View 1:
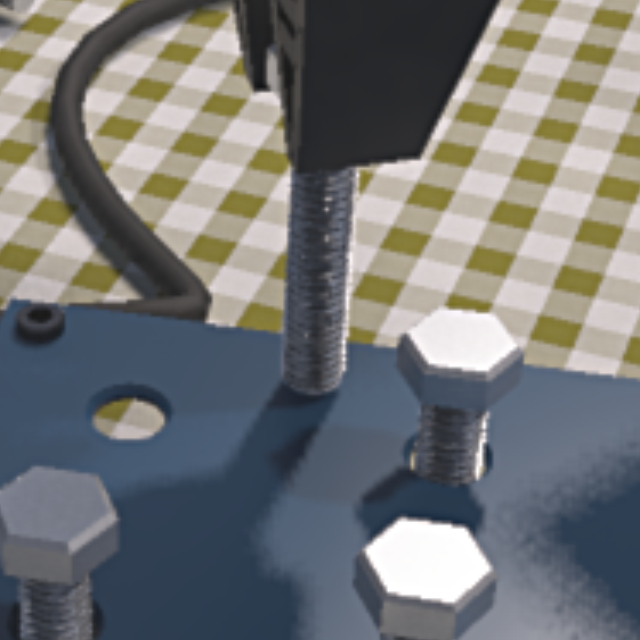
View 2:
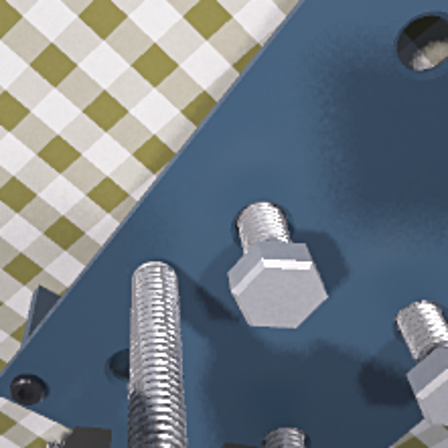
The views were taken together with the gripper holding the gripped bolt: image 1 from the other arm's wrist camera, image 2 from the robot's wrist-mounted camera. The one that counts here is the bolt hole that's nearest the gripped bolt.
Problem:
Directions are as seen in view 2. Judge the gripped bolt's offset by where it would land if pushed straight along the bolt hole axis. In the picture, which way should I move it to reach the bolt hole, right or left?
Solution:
left
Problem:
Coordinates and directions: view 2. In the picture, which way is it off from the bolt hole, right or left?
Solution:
right
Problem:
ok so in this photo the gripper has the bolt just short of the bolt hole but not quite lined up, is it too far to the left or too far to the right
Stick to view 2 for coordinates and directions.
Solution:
too far to the right
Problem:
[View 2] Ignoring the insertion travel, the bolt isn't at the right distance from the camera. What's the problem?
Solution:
It's too close to the camera.
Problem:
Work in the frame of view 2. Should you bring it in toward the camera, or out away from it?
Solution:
Out away from it
